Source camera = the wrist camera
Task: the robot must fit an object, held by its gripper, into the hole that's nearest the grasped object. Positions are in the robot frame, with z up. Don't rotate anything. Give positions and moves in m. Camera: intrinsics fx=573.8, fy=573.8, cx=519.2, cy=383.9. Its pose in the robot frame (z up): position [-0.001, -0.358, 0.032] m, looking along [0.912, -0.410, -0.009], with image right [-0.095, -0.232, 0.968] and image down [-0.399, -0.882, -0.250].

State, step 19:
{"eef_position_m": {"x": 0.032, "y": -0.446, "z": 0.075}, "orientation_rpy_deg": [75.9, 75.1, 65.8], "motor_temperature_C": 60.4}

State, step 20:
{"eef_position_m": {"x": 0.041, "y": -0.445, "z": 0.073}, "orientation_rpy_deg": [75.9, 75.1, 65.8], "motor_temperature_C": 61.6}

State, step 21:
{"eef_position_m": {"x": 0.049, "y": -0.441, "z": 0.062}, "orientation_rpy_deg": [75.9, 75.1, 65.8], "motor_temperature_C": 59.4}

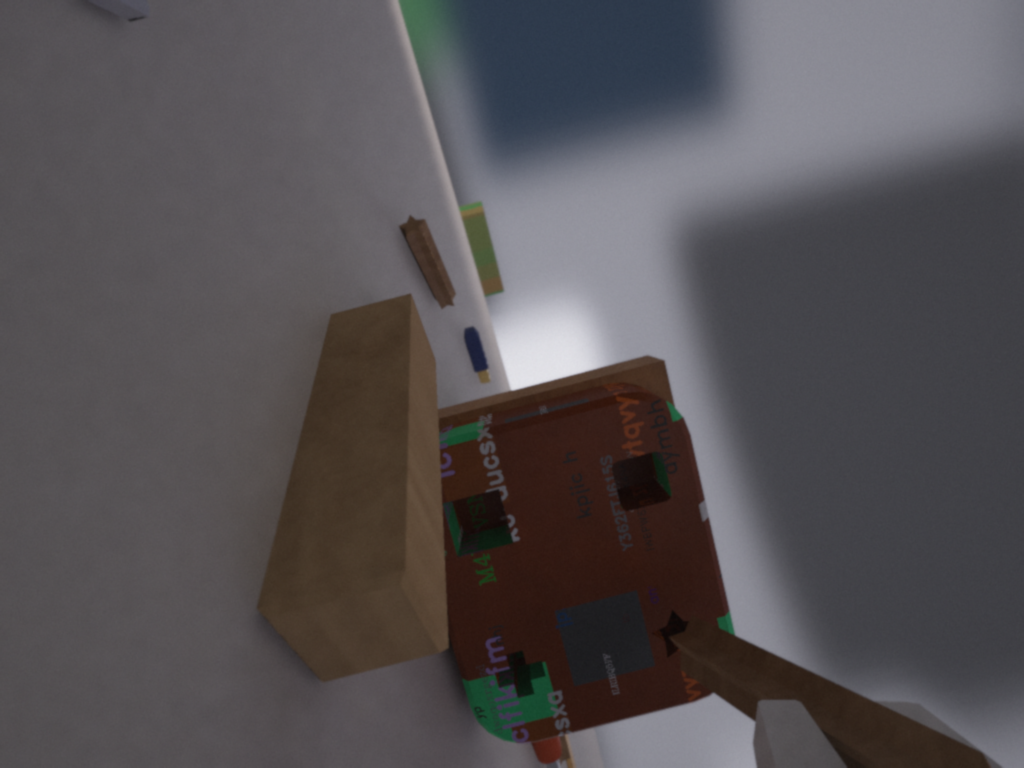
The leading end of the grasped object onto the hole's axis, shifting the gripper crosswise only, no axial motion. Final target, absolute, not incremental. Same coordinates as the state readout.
{"x": 0.048, "y": -0.445, "z": 0.061}
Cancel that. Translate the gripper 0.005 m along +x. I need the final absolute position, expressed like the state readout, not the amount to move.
{"x": 0.054, "y": -0.441, "z": 0.062}
